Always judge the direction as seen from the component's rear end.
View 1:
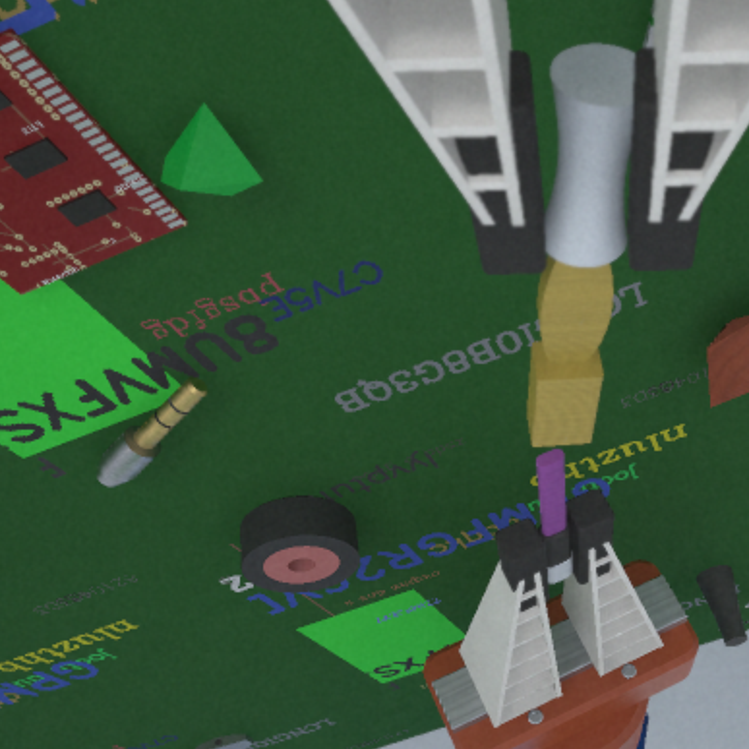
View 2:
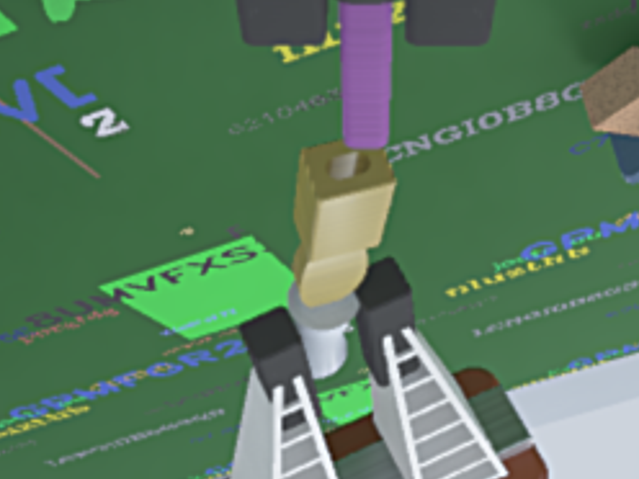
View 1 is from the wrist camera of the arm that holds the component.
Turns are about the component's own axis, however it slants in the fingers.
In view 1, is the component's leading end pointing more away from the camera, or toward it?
away
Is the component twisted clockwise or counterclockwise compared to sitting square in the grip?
counterclockwise
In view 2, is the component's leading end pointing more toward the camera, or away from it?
toward
